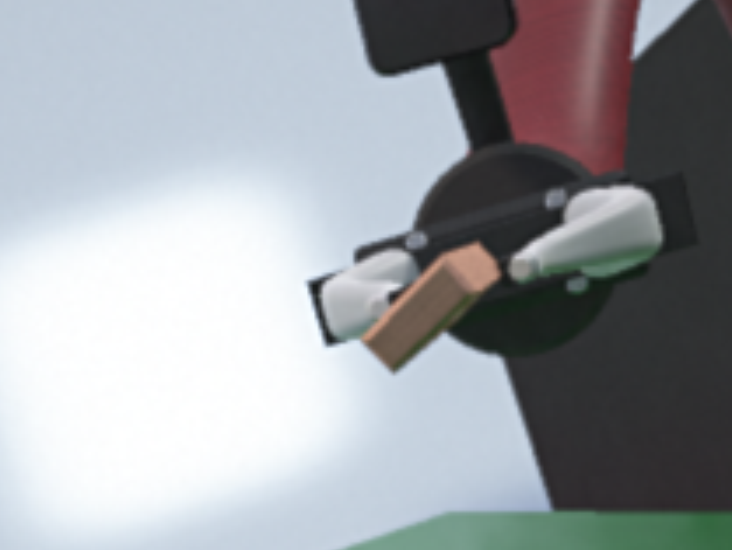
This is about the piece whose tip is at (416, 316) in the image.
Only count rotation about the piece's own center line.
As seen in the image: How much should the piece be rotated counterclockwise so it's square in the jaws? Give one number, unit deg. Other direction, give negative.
-29.2
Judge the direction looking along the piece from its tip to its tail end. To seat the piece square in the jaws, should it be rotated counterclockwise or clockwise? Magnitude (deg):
clockwise, 29.2 degrees
